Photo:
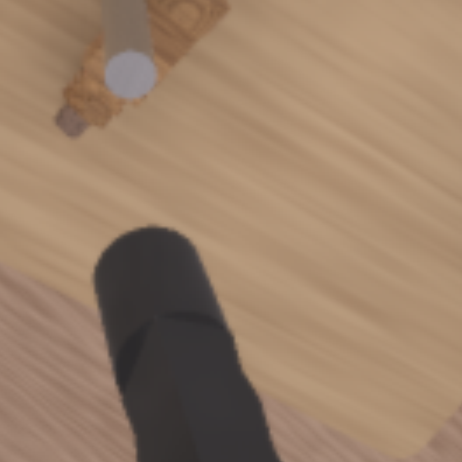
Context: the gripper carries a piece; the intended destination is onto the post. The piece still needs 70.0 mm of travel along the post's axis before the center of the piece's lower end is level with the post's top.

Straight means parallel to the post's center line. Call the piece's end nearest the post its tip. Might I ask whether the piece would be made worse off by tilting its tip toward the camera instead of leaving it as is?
No

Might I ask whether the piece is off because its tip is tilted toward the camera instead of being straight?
No

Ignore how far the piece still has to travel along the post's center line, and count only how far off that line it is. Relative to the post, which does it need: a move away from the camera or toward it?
toward

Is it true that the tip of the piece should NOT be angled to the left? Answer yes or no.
yes
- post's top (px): (130, 75)
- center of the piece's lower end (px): (147, 274)
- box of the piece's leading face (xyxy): [93, 225, 200, 321]
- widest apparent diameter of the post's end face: 52 px
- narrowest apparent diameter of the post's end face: 47 px
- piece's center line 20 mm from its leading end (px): (172, 352)
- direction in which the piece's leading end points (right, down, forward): [-0.24, -0.33, 0.91]
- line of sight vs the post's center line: 23 degrees
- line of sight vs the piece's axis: 32 degrees
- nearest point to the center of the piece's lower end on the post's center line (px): (148, 264)
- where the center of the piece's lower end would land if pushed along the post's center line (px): (129, 82)
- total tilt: 7 degrees
